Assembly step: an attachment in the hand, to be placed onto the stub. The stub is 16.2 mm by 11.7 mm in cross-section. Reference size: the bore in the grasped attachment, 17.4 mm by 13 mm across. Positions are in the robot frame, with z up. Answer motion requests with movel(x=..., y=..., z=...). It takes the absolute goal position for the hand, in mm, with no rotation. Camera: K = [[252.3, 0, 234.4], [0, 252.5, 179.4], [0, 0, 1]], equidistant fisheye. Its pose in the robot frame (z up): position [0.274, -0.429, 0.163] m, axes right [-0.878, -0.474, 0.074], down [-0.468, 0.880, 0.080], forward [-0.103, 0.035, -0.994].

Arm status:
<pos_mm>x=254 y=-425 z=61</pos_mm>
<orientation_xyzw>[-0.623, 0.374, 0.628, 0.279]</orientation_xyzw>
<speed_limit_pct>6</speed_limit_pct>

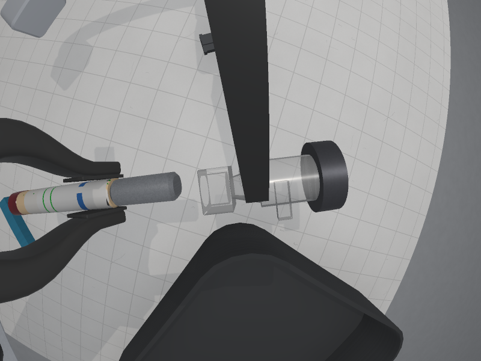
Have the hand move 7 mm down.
movel(x=254, y=-425, z=54)
